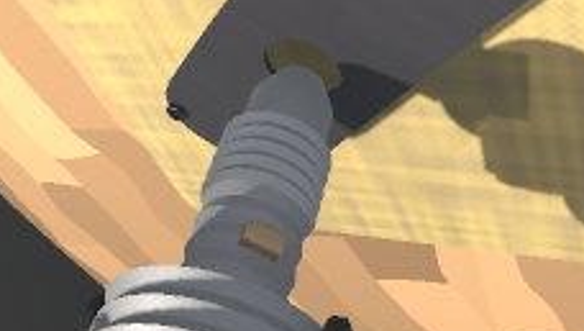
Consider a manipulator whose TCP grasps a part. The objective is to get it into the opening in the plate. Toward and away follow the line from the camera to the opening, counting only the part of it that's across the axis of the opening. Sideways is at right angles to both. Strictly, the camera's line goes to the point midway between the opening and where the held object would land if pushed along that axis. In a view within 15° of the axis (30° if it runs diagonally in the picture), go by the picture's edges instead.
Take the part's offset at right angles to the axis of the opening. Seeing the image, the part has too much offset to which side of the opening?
The right
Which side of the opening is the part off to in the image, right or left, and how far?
Right, 1.0 mm
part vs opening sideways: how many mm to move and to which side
1.0 mm, left
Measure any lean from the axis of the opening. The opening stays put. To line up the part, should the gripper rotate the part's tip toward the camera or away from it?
Rotate the tip 9° toward the camera.
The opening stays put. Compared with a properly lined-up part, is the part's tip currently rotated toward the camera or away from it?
The tip is rotated 9° away from the camera.
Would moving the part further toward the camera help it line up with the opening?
Yes
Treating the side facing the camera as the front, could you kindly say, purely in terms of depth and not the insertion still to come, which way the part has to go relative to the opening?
Toward the front
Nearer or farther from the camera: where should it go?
nearer
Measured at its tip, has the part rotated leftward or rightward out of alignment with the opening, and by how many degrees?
Leftward, 5°
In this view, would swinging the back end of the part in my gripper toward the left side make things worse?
No
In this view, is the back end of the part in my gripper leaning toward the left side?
No
